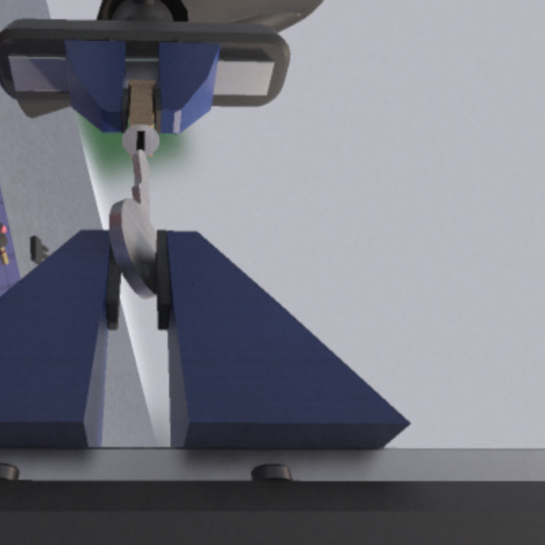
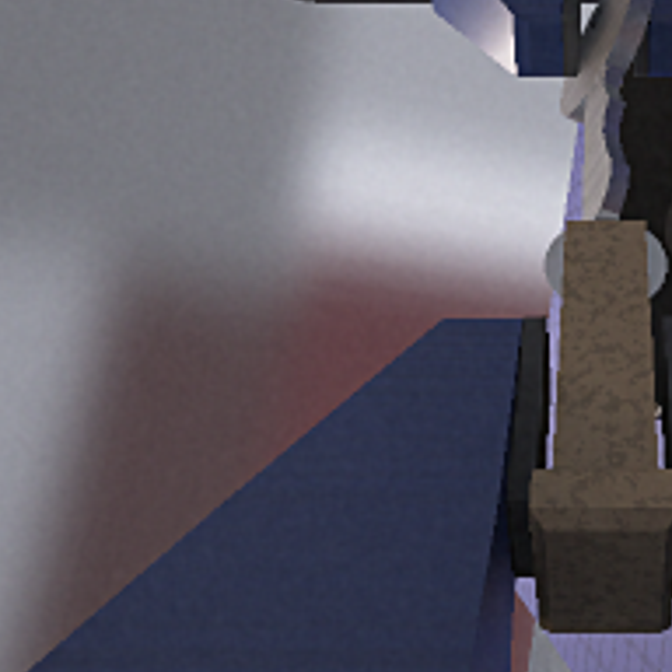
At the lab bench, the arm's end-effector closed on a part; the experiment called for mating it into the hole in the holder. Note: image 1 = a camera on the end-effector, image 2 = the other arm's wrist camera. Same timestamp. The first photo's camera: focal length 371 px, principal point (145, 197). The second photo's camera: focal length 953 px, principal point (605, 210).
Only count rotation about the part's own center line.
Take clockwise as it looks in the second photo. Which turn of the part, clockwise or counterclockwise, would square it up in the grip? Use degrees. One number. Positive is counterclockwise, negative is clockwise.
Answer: 28

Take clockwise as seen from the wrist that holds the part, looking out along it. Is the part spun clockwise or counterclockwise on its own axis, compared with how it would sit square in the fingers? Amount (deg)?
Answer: counterclockwise, 28 degrees
